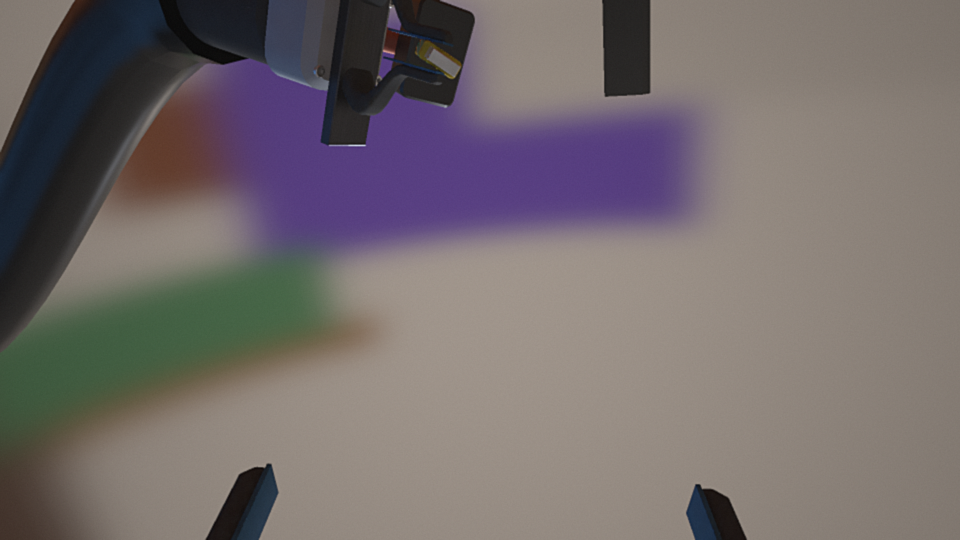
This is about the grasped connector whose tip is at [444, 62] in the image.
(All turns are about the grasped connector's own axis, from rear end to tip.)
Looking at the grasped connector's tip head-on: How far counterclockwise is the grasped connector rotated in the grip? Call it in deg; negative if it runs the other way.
-19
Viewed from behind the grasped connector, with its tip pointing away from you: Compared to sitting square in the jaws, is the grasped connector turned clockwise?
no
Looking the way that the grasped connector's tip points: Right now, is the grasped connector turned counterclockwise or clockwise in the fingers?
counterclockwise
